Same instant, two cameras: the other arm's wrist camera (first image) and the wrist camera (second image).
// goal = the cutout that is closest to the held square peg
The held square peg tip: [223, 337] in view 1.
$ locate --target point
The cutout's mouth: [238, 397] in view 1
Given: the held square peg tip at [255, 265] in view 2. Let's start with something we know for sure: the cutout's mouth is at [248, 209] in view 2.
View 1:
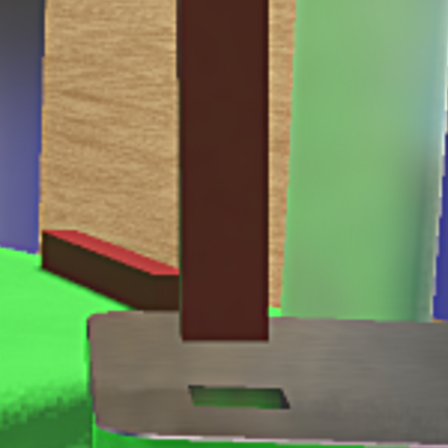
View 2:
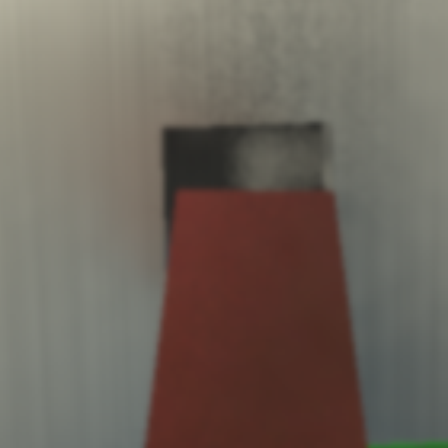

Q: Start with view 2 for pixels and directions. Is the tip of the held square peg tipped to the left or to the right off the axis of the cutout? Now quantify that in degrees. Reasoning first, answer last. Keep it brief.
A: Tip at [255, 265]
30 mm back along its center line: [255, 384]
If it were straight, that would be at [296, 363]
The difference has a component of 40.4 px to the left
At about 13.91 px/mm, that's 40.4 / 13.91 = 2.9 mm
Its tail end leans asin(2.9 / 30) = 6° that way, so its tip points to the right
So: Right, 6 degrees
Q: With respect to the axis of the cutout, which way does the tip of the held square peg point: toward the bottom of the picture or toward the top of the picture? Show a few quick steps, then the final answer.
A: Tip at [255, 265]
30 mm back along its center line: [255, 384]
If it were straight, that would be at [296, 363]
The difference has a component of 20.9 px toward the bottom of the picture
At about 13.46 px/mm, that's 20.9 / 13.46 = 1.6 mm
Its tail end leans asin(1.6 / 30) = 3° that way, so its tip points toward the top of the picture
So: Up
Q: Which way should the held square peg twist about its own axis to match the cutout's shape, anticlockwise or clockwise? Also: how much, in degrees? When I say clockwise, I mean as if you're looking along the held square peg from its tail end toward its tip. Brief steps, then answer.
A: Across its tip, its midline runs from [178, 265] to [333, 265]
Matched to the cutout, that would run from [178, 266] to [333, 264]
So it's rolled about 1° clockwise
So: Anticlockwise, 1 degree
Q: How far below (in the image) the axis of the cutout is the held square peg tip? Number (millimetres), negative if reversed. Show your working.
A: Tip at [255, 265], cutout at [248, 209]
Gap along the axis ≈ 9.2 mm
Pushed straight in, it lands at [245, 241]
Its miss has a component of 32.3 px toward the bottom of the picture
Scale that way ≈ 11.23 px/mm
Offset = 32.3 / 11.23 = 2.9 mm
So: 2.9
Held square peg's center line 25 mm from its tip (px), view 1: [222, 172]
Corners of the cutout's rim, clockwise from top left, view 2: [161, 127], [331, 121], [332, 288], [166, 295]
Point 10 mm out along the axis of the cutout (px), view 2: [259, 234]
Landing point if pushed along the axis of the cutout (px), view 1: [220, 396]
